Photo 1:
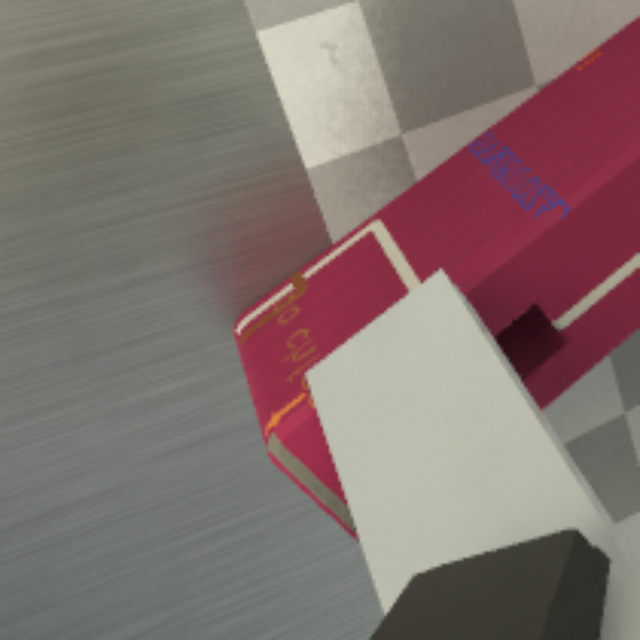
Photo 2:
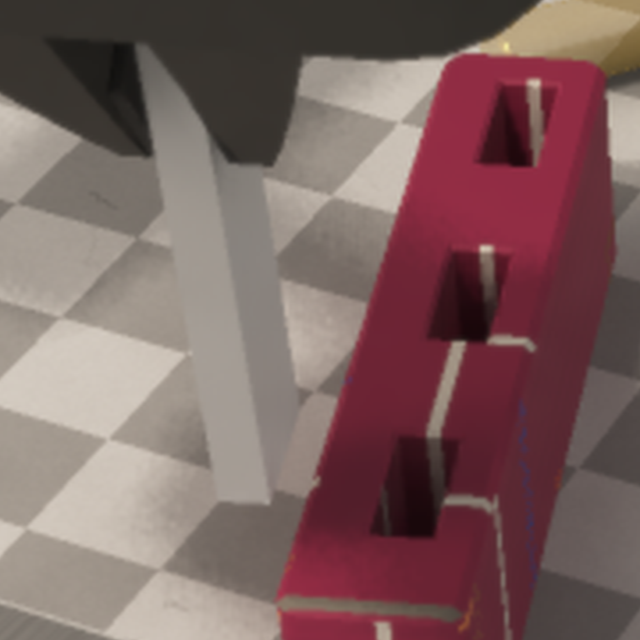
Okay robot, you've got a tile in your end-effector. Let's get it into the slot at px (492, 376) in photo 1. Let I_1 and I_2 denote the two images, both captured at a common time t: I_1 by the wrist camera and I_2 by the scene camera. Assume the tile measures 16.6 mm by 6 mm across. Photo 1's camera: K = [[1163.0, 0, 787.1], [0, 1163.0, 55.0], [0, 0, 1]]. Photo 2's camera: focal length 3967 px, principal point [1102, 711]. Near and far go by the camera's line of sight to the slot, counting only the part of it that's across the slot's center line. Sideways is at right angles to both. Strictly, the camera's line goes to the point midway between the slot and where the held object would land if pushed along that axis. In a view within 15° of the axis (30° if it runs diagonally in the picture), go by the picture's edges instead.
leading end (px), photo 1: [390, 337]
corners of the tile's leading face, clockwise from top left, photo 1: [304, 372], [440, 267], [471, 305], [339, 408]
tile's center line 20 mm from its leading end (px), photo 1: [438, 434]
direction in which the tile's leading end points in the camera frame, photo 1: [-0.50, -0.24, 0.83]
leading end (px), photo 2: [259, 456]
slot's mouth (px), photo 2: [414, 482]
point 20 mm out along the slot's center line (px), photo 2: [400, 347]
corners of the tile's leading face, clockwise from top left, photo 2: [249, 408], [300, 410], [270, 505], [218, 502]
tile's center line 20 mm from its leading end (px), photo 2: [236, 319]
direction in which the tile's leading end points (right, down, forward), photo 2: [-0.02, 0.72, 0.70]
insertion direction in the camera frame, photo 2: [-0.04, 0.72, 0.69]
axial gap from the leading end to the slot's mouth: 6.6 mm
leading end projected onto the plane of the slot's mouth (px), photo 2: [266, 499]
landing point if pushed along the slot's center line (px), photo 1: [376, 311]
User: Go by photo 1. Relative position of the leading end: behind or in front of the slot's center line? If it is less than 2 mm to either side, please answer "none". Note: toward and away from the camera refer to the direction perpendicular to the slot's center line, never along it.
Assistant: in front
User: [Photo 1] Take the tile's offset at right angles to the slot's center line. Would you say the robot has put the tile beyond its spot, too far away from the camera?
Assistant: No
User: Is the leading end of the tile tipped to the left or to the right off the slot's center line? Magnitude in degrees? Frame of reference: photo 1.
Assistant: 1° right
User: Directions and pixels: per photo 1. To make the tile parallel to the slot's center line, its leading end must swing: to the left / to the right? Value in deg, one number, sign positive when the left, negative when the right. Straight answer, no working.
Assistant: +1
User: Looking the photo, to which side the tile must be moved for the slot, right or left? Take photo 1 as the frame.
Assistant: Right
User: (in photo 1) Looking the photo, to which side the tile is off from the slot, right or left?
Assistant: Left
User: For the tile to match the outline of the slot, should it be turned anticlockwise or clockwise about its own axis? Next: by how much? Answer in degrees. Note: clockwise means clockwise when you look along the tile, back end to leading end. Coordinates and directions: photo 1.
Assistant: 0°
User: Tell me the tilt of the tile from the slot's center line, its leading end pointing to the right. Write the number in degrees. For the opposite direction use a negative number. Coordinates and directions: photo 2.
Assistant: +1
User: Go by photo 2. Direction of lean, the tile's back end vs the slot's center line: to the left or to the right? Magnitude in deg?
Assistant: 1° left
